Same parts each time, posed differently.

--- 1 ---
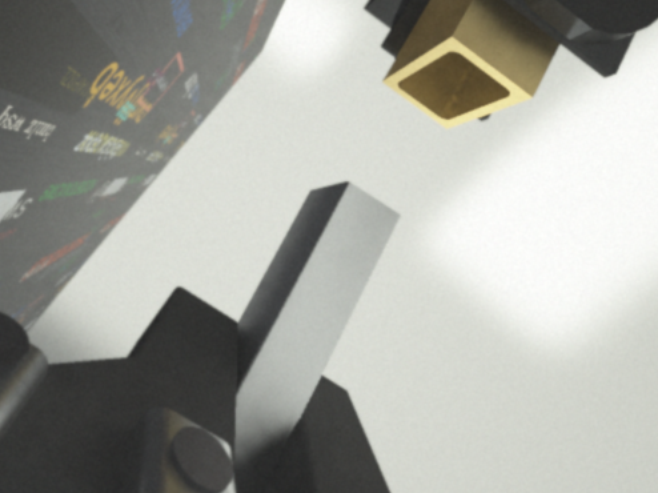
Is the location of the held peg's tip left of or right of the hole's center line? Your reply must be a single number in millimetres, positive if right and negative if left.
-3
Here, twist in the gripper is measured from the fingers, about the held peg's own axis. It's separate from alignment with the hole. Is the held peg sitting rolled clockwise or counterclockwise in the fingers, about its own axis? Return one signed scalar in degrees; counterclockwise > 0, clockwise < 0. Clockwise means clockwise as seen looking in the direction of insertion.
0
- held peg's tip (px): [352, 202]
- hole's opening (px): [449, 88]
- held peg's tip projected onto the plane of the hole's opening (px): [423, 76]
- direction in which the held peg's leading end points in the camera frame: [0.49, -0.85, 0.20]
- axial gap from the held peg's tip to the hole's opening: 19 mm

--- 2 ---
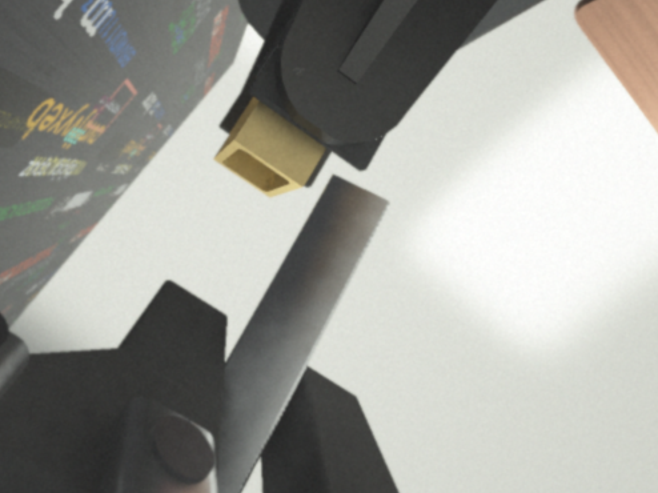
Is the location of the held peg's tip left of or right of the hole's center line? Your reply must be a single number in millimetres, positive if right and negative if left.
+14
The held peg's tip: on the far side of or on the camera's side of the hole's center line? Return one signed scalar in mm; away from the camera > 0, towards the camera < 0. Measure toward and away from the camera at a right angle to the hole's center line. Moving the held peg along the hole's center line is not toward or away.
-13
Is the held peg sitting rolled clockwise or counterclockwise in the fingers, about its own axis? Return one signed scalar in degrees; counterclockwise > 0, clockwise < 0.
+23
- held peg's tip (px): [354, 205]
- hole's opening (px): [253, 172]
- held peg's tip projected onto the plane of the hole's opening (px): [357, 201]
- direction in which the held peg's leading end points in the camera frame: [0.51, -0.80, 0.31]
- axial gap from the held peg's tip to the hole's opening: 1 mm

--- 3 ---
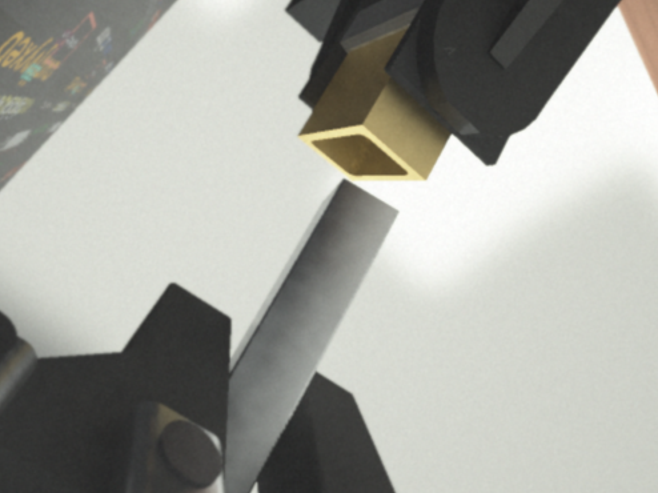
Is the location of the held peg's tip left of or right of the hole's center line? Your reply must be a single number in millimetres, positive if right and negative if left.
+3
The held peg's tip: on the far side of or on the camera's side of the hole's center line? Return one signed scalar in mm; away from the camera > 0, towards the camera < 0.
-4
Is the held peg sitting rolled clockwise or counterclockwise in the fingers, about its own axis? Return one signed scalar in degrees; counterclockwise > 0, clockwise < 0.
+13
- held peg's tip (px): [357, 206]
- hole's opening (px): [356, 157]
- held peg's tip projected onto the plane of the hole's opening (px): [385, 157]
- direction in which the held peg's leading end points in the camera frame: [0.52, -0.81, 0.27]
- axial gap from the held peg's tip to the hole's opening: 7 mm

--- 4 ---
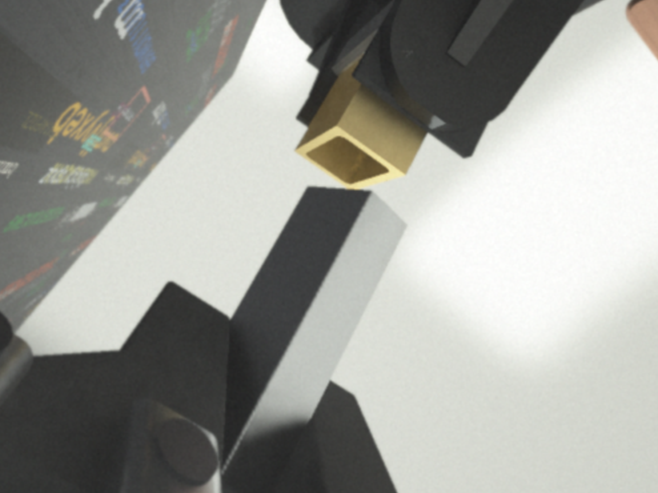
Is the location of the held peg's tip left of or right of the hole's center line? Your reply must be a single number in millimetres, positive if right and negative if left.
+4
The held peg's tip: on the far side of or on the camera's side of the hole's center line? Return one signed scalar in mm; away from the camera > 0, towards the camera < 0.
-10
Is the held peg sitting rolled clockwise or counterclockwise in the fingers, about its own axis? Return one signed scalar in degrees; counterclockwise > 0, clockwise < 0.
-19
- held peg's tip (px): [354, 204]
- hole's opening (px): [344, 162]
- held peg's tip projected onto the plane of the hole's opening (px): [386, 146]
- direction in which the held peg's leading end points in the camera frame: [0.51, -0.82, 0.26]
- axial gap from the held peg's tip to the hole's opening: 9 mm

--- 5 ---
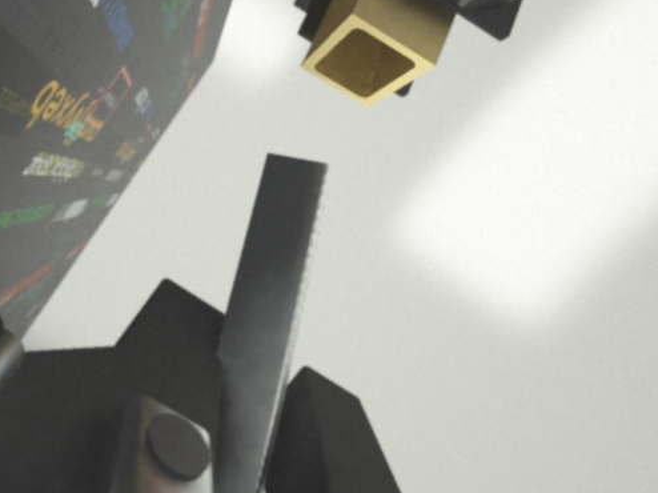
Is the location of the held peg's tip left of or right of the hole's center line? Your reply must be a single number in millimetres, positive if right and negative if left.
-1
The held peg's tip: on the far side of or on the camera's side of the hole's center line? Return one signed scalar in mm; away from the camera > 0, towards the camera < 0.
+2
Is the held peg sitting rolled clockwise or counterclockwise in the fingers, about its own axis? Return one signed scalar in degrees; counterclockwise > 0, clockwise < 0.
+26
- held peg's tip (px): [299, 177]
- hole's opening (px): [360, 66]
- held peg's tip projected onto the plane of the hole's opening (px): [347, 69]
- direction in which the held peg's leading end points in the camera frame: [0.25, -0.91, 0.32]
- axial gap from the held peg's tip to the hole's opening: 16 mm

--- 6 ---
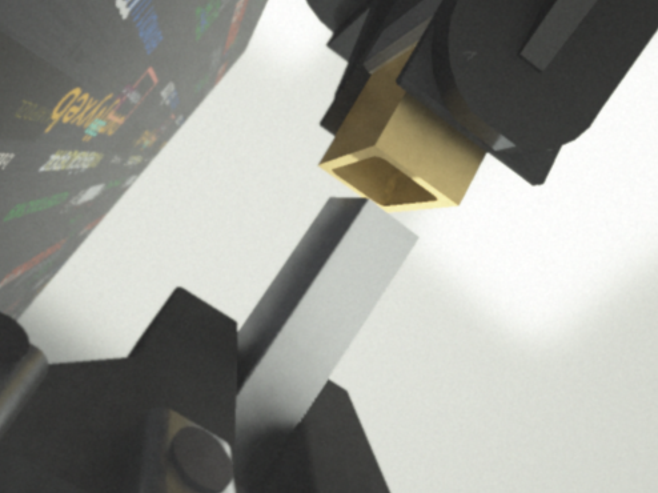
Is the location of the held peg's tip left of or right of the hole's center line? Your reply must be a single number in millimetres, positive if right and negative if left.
+1
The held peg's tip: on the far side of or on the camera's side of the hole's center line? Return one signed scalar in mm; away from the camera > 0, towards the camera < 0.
-2
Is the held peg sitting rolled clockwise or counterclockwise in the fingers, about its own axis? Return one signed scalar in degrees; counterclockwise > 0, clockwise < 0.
0
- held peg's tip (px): [370, 215]
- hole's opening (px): [380, 183]
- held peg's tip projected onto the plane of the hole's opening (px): [389, 181]
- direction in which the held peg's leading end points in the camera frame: [0.57, -0.81, 0.12]
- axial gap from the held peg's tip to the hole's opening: 5 mm

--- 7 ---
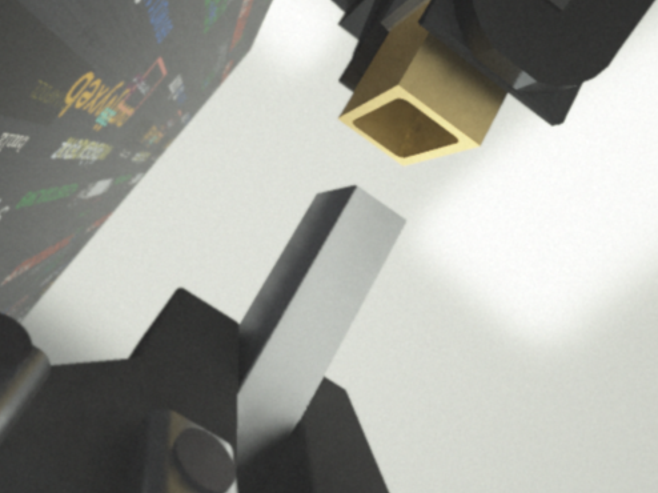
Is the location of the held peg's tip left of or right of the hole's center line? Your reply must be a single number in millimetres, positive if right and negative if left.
0
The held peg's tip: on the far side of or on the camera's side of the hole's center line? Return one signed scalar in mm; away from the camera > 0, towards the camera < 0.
0
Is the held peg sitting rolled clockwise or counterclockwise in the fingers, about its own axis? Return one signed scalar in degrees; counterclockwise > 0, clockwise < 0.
0
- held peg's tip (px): [358, 206]
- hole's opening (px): [401, 131]
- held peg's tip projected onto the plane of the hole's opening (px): [401, 131]
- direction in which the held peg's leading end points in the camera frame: [0.52, -0.83, 0.21]
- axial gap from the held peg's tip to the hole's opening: 11 mm

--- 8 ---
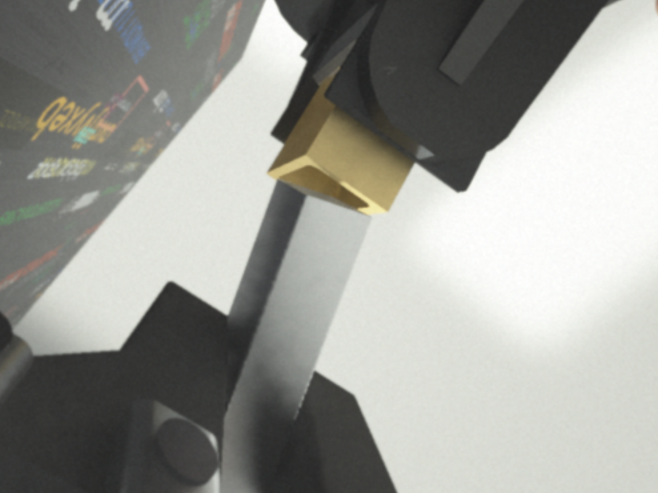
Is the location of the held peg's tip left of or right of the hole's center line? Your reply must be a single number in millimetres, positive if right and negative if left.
0
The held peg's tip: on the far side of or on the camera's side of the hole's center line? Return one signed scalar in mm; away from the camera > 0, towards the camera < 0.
-10
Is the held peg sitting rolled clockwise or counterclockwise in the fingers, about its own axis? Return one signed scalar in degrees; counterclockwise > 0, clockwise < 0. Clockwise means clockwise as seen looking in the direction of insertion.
-4
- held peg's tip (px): [320, 195]
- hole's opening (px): [320, 190]
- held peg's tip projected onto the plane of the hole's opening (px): [337, 168]
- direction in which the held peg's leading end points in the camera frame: [0.33, -0.94, -0.08]
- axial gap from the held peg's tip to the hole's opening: 4 mm
